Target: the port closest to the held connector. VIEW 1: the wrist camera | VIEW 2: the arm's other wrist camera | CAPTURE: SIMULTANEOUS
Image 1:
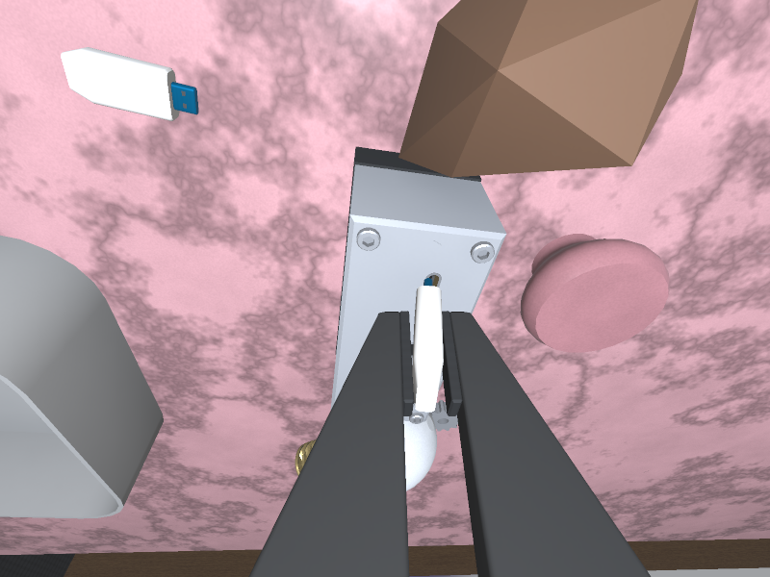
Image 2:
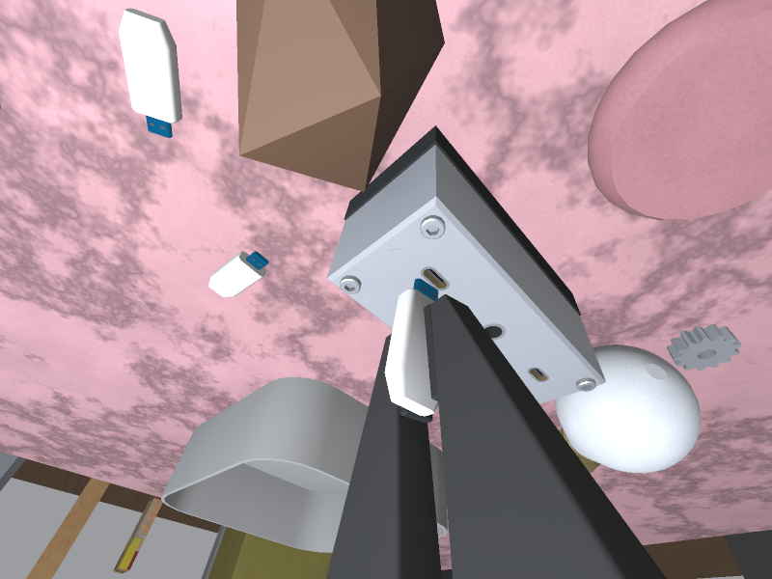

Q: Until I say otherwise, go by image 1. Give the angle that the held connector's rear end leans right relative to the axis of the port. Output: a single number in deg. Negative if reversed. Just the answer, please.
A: -7
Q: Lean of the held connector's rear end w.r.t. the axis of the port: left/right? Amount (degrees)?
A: 7° left
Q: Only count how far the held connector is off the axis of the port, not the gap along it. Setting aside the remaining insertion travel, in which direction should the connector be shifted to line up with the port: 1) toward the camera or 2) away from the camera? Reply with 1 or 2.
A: 2
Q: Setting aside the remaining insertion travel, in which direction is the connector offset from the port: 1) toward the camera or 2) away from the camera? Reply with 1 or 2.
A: 1
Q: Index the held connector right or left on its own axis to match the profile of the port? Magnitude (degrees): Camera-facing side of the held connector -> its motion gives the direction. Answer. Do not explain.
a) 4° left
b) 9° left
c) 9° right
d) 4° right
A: c
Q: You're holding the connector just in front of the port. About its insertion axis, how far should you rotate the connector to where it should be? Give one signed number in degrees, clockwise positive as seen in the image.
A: +9°
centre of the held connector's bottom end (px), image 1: [427, 288]
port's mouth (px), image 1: [431, 286]
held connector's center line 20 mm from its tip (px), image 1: [426, 341]
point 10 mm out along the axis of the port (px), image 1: [435, 309]
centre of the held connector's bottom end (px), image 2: [426, 285]
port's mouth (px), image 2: [435, 279]
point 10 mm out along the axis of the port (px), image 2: [435, 303]
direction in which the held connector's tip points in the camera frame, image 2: [0.16, -0.74, 0.65]
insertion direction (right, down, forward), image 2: [0.10, -0.68, 0.73]
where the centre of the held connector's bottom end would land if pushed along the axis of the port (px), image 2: [426, 279]
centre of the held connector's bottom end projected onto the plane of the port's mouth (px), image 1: [426, 281]
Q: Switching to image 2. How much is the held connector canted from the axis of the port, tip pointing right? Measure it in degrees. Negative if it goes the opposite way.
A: 4
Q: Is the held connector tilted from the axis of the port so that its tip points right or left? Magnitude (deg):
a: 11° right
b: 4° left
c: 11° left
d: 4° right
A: d
